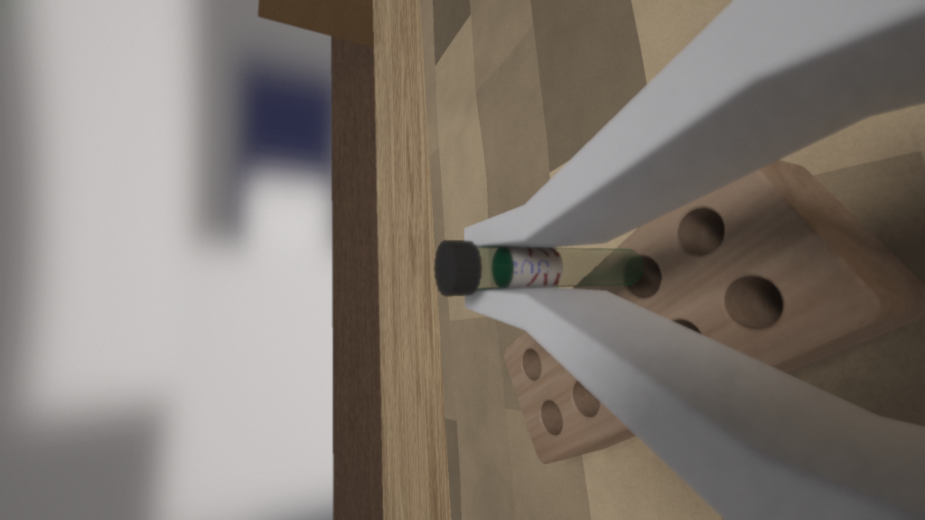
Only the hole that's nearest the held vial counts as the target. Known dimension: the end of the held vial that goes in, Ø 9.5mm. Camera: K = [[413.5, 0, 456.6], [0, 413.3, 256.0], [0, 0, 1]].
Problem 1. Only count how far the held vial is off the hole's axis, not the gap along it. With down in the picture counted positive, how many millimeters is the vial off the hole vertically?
-2.7 mm
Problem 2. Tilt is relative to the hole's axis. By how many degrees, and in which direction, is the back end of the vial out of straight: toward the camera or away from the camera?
3°, away from the camera
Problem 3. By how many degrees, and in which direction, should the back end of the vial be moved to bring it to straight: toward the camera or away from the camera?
3°, toward the camera
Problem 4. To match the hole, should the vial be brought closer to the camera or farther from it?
Closer
